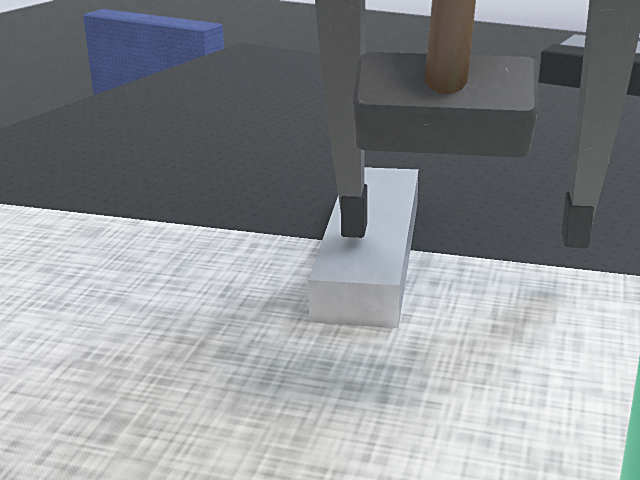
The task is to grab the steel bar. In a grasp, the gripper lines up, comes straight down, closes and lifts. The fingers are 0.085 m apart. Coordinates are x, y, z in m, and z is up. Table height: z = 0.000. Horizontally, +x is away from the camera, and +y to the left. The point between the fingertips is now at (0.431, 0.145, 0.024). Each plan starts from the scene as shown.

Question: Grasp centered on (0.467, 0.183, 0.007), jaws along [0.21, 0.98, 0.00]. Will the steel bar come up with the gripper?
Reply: Yes.

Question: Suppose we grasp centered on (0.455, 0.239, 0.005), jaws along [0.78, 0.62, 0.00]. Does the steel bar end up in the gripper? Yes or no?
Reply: No

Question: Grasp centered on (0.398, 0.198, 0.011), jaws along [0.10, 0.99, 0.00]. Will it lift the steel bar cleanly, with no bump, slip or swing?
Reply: No.

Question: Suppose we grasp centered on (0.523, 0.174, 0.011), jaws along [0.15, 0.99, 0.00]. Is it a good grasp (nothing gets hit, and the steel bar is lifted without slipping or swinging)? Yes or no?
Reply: No

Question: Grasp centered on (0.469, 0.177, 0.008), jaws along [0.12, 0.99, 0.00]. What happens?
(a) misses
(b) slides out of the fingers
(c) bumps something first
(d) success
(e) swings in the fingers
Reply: d

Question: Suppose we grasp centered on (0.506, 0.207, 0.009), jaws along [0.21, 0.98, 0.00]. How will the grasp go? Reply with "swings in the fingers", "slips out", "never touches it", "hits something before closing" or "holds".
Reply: hits something before closing
